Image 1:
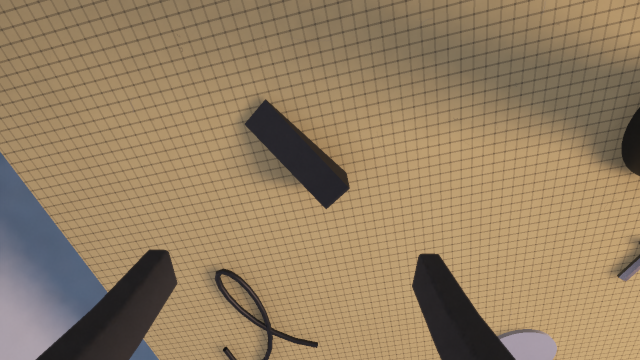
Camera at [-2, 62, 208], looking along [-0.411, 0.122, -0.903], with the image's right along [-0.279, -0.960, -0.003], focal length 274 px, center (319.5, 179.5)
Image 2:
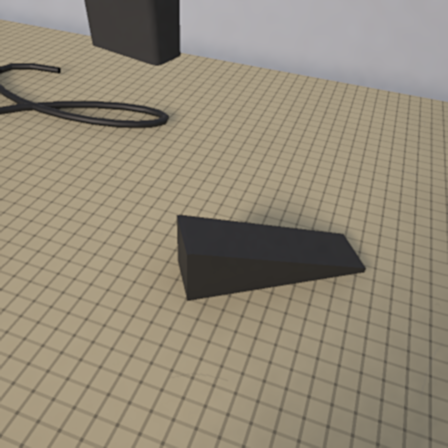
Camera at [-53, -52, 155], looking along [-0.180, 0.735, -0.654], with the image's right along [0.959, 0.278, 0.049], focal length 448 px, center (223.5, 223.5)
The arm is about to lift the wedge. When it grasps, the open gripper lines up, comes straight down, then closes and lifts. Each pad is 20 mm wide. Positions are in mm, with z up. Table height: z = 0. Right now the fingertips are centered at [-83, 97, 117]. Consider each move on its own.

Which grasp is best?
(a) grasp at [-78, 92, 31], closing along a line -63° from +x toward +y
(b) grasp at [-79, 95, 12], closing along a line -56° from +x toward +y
(b)
